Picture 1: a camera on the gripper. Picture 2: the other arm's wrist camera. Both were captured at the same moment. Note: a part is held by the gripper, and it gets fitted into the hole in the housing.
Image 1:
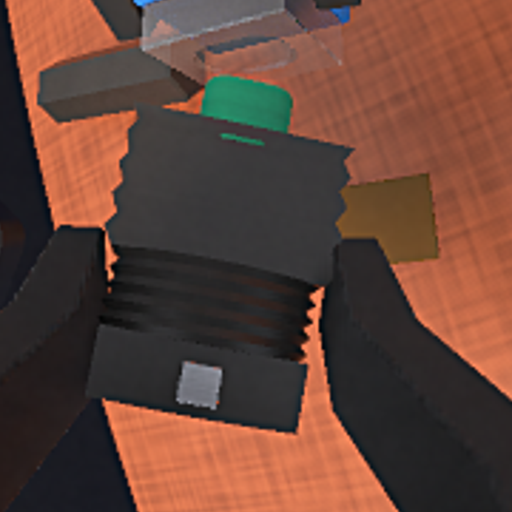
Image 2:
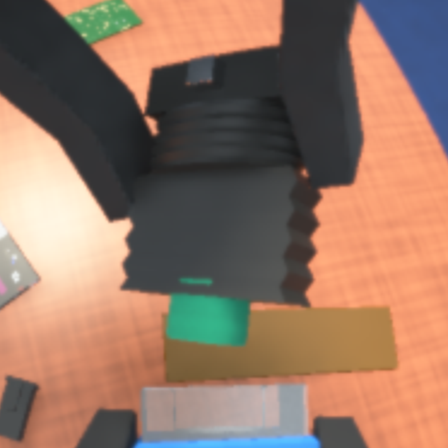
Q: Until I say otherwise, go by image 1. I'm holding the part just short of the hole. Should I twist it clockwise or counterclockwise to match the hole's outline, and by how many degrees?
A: Counterclockwise, 38 degrees.
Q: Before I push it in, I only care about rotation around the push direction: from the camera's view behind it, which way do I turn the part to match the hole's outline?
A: Counterclockwise
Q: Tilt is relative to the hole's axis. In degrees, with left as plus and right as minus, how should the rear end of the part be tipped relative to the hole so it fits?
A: -10°
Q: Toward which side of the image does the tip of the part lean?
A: Right
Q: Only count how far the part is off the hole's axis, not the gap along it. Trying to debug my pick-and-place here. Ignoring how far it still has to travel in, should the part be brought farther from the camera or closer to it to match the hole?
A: Farther
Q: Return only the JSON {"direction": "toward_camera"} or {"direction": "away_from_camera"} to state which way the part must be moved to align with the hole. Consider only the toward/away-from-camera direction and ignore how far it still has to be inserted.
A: {"direction": "away_from_camera"}
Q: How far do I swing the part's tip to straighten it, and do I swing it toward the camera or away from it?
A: 4°, toward the camera
